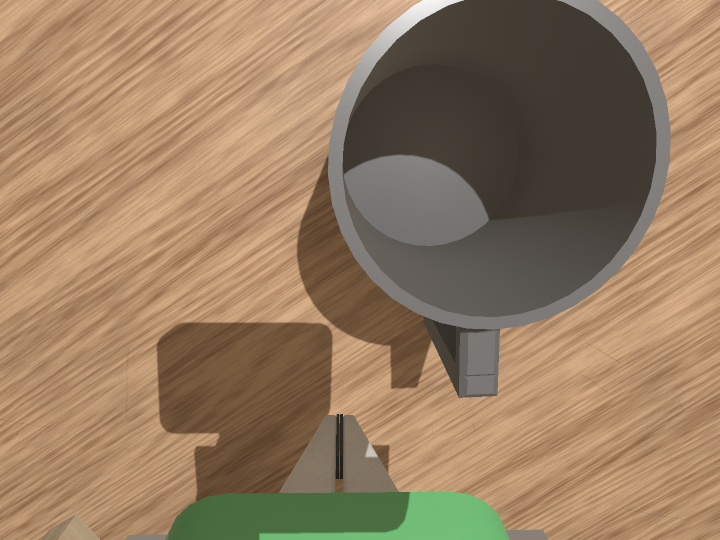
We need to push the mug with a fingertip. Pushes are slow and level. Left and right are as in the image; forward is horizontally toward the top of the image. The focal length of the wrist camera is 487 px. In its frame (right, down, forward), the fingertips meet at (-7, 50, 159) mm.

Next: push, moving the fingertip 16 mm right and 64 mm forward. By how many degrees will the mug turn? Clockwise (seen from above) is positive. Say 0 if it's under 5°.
11

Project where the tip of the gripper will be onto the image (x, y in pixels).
(391, 228)
